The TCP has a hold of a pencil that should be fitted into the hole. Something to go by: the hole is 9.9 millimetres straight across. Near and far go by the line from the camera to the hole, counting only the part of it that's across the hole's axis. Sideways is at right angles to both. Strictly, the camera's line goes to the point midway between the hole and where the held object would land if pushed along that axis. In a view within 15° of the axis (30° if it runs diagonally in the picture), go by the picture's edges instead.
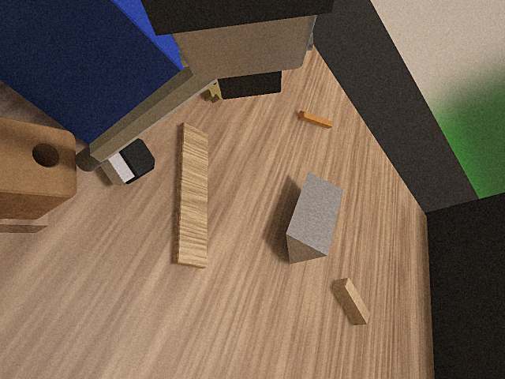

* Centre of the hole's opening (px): (46, 154)
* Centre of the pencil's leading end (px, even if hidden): (85, 162)
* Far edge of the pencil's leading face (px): (90, 157)
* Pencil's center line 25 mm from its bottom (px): (116, 138)
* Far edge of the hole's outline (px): (55, 147)
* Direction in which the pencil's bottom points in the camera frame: [-0.74, 0.31, 0.60]
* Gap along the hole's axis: 1.3 mm
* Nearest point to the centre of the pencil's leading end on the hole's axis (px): (48, 153)
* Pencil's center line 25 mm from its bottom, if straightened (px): (116, 139)
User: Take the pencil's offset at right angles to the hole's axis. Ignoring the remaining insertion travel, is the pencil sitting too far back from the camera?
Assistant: Yes.
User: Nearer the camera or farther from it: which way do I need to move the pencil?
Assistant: Nearer the camera.
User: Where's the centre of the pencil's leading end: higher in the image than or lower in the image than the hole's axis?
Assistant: Lower
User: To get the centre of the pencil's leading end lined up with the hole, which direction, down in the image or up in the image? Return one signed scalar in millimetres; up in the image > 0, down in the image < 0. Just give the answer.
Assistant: 11.3
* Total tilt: 1°
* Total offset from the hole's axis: 14.4 mm
